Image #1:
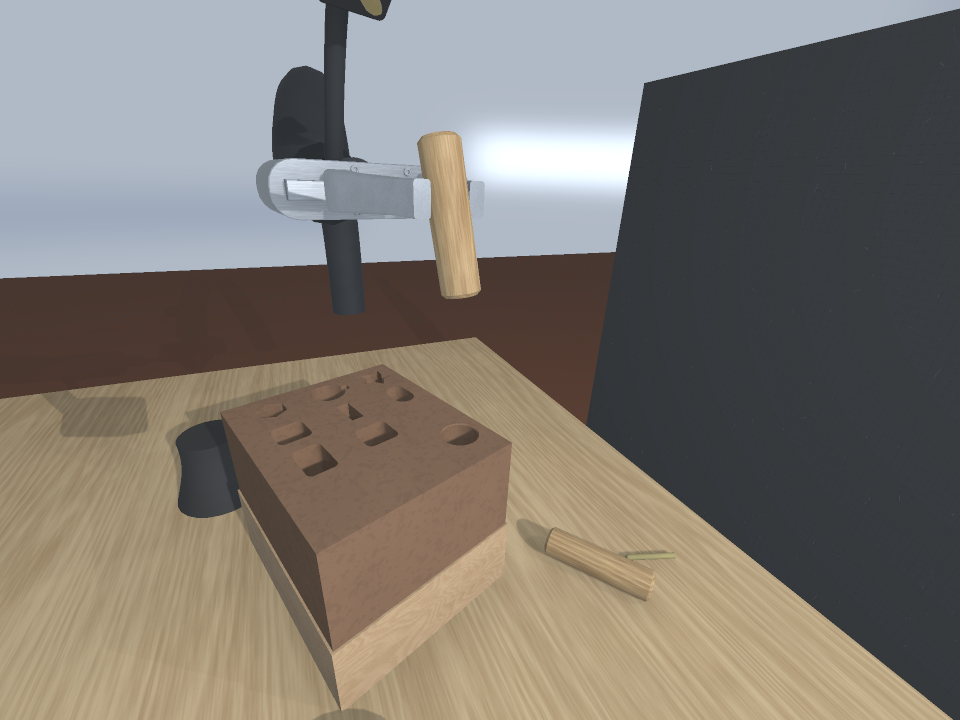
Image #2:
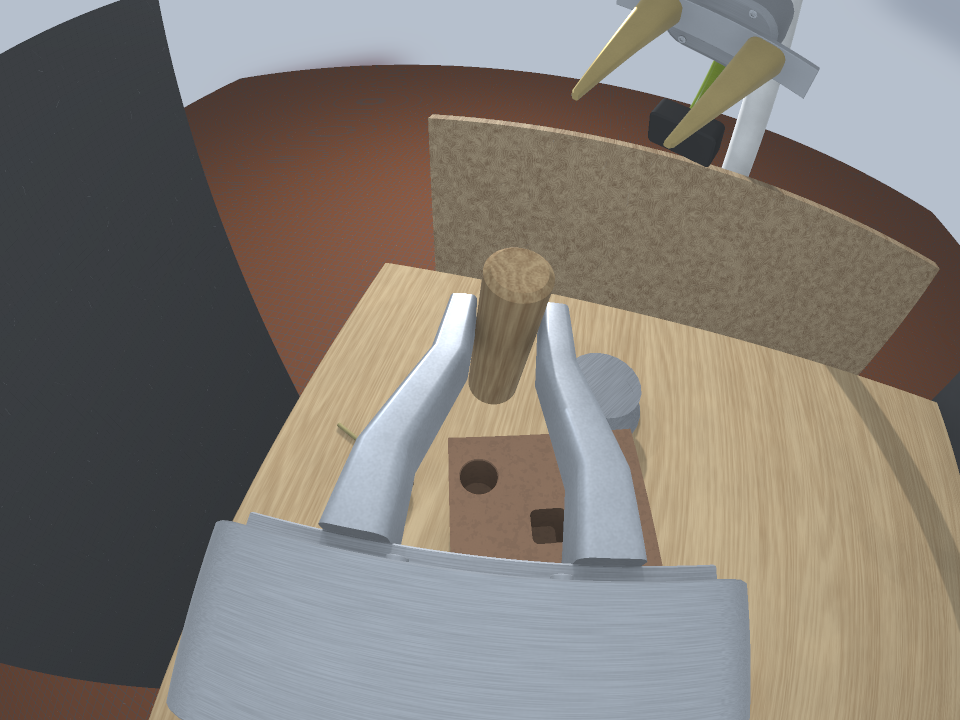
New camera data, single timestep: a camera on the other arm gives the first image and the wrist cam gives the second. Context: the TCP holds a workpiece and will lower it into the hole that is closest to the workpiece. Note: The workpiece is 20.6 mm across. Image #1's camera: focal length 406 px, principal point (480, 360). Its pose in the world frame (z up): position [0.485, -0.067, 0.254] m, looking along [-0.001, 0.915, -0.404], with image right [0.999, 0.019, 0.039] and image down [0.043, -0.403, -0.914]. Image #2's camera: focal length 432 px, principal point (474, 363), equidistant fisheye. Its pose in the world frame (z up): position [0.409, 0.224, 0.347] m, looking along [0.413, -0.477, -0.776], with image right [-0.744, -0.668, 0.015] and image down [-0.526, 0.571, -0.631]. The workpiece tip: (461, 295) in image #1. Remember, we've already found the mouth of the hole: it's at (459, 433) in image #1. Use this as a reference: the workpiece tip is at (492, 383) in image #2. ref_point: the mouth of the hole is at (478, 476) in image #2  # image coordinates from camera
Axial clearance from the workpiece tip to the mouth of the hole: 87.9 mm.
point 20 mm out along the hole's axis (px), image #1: (460, 405)
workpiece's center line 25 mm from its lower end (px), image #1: (454, 246)
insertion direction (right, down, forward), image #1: [-0.04, 0.91, 0.40]
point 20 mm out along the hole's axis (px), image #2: (479, 461)
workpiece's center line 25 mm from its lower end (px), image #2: (499, 355)
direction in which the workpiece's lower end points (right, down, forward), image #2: [-0.07, 0.47, 0.88]
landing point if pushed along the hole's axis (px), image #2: (485, 471)
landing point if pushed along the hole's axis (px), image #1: (458, 438)

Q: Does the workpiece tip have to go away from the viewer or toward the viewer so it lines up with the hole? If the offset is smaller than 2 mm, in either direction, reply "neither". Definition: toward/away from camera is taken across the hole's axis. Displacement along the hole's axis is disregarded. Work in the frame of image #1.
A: away

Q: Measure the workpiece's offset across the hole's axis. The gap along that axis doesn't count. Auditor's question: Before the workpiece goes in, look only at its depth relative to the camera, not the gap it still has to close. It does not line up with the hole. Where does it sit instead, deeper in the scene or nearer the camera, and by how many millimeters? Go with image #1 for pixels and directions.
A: Nearer the camera, 5.0 mm

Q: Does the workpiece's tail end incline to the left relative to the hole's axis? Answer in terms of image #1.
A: yes

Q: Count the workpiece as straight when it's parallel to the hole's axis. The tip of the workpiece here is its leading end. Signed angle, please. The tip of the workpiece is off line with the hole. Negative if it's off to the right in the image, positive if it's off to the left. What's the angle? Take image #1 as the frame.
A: -9°

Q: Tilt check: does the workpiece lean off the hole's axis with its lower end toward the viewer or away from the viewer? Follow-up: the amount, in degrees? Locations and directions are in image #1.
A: 7° toward
